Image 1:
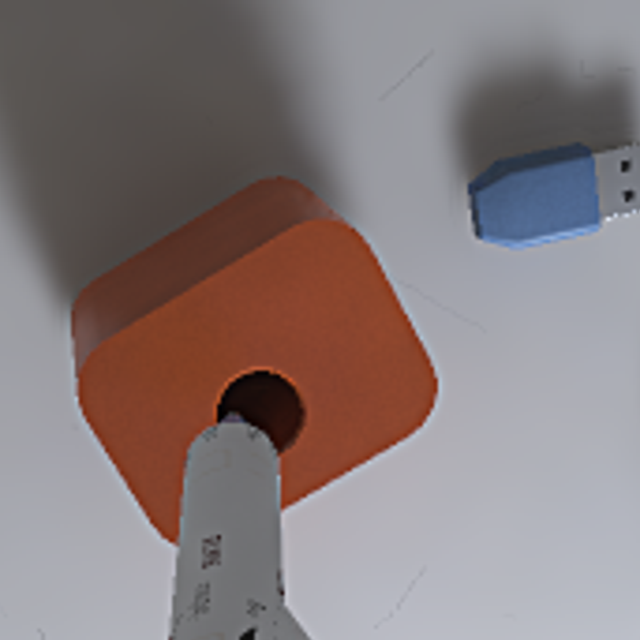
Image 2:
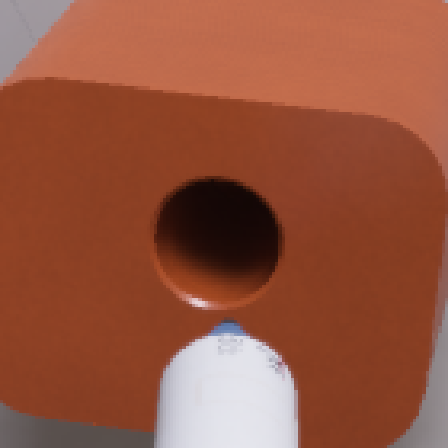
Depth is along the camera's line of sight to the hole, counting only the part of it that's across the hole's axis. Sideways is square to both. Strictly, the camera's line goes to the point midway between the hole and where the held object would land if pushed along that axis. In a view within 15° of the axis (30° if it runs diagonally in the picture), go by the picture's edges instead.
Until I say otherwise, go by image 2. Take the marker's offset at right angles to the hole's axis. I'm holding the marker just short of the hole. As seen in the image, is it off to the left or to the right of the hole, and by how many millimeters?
To the right, 4.7 mm

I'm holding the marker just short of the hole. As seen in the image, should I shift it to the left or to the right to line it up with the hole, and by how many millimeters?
To the left, 4.7 mm

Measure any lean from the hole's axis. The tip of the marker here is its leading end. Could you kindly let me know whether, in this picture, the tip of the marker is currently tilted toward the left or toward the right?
The tip is tilted toward the left.

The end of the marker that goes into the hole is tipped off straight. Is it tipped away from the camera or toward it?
away

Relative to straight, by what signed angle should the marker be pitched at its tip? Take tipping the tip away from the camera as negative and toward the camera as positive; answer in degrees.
+4°

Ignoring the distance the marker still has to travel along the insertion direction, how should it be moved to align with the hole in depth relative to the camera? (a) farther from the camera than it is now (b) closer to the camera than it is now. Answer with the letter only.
b
